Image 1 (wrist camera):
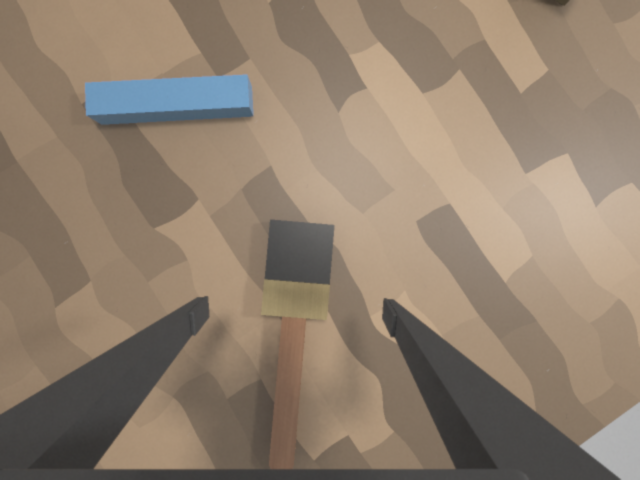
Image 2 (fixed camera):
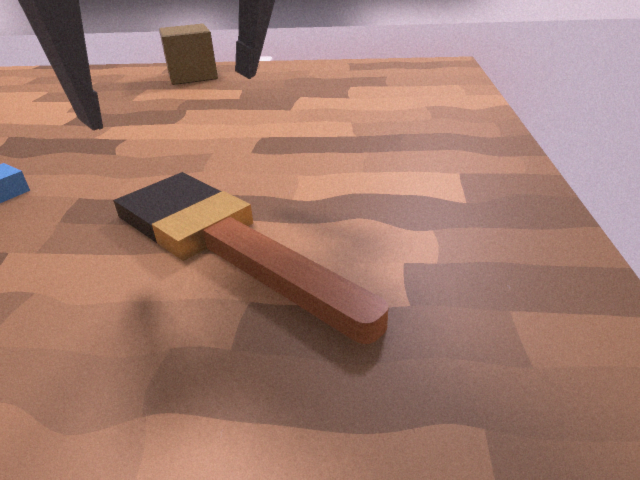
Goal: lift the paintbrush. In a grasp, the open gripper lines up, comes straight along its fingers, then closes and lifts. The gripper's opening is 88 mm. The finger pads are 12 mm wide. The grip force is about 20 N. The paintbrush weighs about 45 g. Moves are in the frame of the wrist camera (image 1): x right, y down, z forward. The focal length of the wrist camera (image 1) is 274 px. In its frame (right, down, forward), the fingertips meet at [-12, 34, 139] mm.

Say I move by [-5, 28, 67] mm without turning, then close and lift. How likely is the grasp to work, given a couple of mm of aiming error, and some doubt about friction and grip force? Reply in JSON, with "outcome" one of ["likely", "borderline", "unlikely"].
{"outcome": "likely"}

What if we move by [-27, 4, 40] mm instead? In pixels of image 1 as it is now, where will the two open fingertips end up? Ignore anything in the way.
[192, 297] and [327, 299]

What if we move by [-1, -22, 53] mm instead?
[238, 256] and [364, 257]
